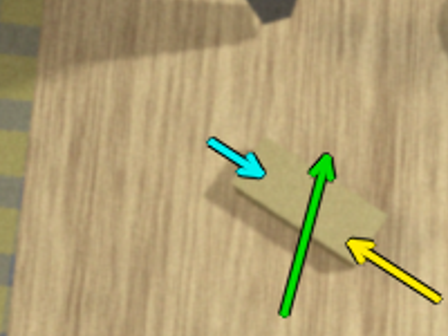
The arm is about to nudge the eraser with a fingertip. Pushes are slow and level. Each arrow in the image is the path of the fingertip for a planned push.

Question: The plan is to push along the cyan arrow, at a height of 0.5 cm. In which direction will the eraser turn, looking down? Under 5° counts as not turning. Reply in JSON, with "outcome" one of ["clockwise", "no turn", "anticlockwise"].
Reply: {"outcome": "no turn"}

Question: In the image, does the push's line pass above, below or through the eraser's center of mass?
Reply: Through it

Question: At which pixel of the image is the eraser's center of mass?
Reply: [309, 203]

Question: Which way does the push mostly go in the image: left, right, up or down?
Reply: right

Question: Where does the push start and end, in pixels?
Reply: From [211, 141] to [260, 173]
